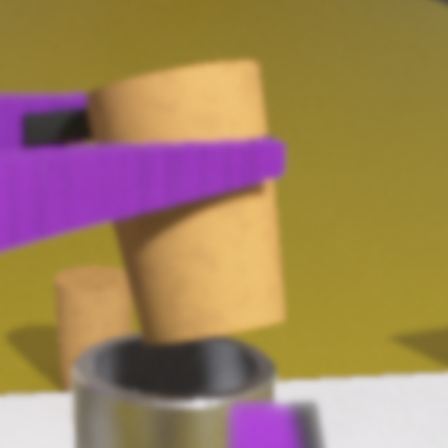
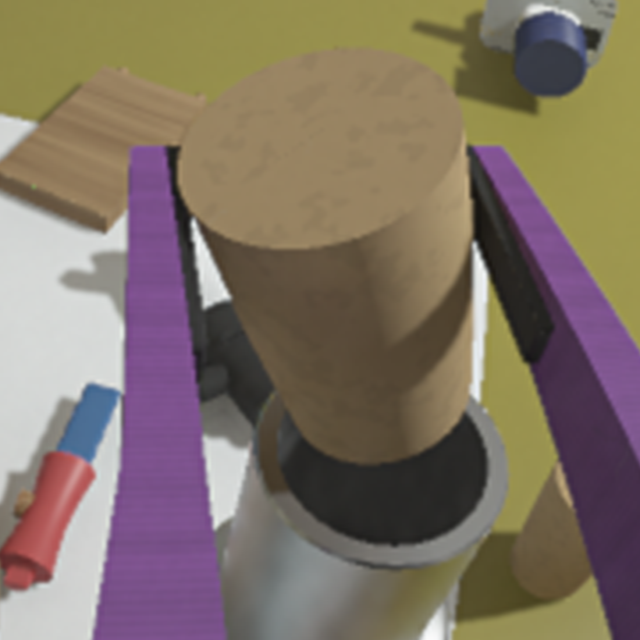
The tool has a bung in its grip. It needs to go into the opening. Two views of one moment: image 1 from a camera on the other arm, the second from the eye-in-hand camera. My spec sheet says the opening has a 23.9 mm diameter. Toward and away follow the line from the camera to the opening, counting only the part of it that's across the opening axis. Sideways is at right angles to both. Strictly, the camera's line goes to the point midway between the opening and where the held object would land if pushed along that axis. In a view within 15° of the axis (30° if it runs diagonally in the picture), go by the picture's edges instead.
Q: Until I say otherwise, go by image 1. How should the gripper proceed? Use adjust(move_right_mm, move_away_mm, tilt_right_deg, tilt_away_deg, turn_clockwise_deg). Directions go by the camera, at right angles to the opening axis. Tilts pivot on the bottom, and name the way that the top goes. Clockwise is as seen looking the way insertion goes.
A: adjust(-5.6, -3.5, 11, -18, 0)
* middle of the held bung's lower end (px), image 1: [214, 331]
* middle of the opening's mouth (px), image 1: [174, 364]
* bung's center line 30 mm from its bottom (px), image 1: [178, 124]
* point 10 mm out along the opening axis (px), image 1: [175, 298]
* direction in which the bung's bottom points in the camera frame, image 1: [0.17, 0.98, 0.03]
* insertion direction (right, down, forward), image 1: [0.00, 0.94, 0.35]
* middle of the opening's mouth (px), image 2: [384, 452]
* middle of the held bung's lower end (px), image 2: [380, 383]
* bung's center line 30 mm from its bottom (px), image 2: [332, 191]
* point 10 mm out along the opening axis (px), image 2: [407, 395]
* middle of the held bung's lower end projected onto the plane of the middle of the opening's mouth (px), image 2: [372, 404]
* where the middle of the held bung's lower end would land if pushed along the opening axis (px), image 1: [214, 356]
